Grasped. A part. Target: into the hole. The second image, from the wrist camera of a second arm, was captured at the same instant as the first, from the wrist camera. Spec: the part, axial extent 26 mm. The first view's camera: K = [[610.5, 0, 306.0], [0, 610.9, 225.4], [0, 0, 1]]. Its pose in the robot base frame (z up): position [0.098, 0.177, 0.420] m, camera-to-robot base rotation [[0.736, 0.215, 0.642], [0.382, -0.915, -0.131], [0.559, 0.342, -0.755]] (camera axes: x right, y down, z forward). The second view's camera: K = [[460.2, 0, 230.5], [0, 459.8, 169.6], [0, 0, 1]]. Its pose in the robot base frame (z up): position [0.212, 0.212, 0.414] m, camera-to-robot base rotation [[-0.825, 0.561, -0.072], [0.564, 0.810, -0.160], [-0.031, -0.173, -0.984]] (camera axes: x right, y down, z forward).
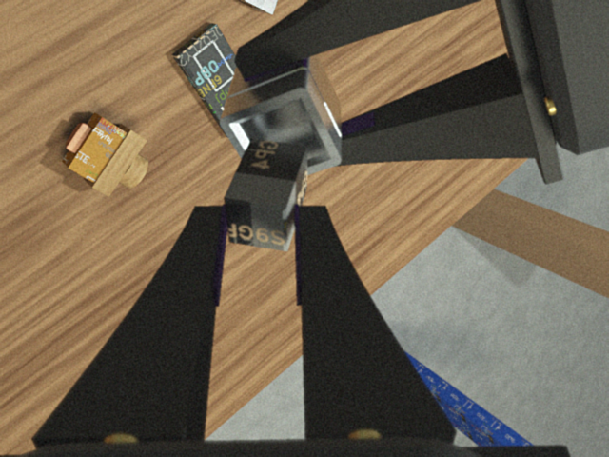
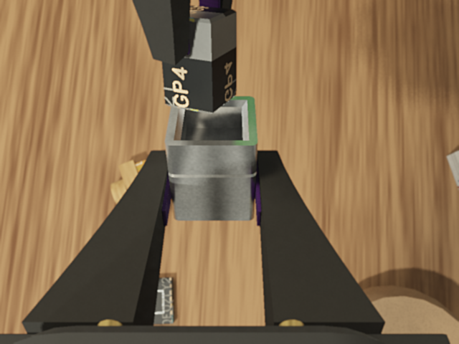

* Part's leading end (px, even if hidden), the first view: [280, 162]
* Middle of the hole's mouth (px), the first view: [281, 141]
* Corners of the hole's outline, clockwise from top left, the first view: [237, 126], [297, 104], [324, 156], [267, 176]
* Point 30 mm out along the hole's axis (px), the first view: [272, 209]
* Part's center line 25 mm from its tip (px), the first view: [256, 224]
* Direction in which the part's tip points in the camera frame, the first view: [0.20, -0.69, 0.69]
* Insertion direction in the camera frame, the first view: [0.04, -0.65, 0.76]
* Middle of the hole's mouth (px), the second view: [212, 119]
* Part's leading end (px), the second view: [201, 101]
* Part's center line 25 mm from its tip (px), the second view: [198, 15]
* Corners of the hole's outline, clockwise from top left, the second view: [184, 102], [242, 102], [243, 136], [179, 136]
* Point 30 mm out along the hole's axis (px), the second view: [209, 23]
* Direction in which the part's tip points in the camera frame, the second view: [0.00, 0.86, 0.50]
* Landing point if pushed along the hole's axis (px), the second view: [202, 116]
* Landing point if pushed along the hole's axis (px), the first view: [281, 152]

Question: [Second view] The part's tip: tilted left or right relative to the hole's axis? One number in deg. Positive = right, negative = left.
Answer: -0.4

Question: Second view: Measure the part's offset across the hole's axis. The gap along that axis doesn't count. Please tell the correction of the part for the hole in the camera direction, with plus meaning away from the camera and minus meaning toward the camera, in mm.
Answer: -1.7 mm

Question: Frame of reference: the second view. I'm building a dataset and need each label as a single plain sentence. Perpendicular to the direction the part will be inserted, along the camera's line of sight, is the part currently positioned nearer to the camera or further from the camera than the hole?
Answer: It is positioned further from the camera.

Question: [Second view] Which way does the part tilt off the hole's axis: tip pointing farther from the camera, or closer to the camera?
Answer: Closer

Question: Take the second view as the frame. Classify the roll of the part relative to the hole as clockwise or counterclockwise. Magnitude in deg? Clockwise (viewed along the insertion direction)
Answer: Clockwise, 25.4 degrees

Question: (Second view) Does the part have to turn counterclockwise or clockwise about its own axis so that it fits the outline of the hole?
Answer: Counterclockwise
